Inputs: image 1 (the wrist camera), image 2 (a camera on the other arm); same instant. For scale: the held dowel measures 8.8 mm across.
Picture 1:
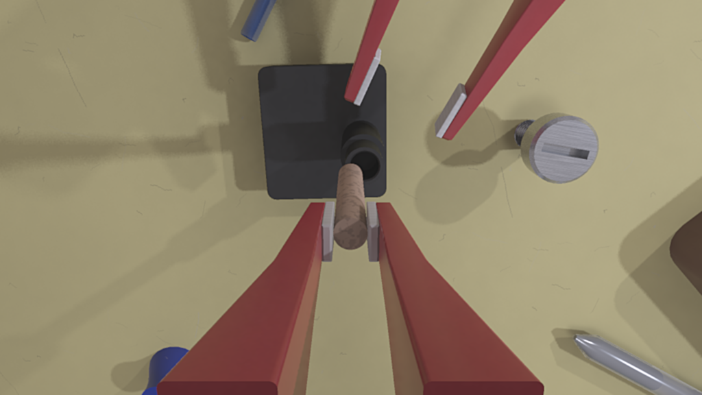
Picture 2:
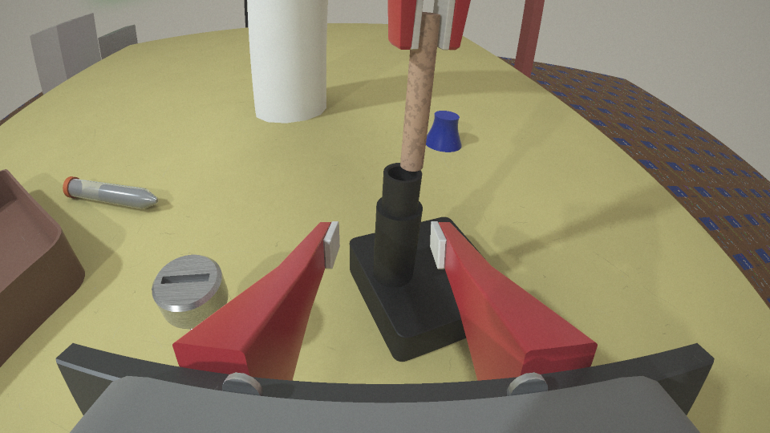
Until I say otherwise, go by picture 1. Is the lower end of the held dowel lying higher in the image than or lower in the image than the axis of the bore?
lower
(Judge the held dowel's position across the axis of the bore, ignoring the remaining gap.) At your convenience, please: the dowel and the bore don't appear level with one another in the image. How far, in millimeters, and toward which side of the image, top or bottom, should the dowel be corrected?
Toward the top, 3.4 mm
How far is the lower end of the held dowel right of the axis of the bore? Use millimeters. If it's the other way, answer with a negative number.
-5.2
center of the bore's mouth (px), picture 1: (364, 166)
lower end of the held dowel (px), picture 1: (350, 175)
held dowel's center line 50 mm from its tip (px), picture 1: (350, 223)
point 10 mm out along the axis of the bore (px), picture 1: (365, 173)
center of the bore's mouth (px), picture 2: (402, 172)
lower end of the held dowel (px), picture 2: (411, 165)
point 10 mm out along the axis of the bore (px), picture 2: (405, 148)
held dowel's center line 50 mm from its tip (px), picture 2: (424, 34)
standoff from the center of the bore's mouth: 0.1 mm
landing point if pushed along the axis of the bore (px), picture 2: (411, 165)
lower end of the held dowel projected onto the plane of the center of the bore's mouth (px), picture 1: (350, 175)
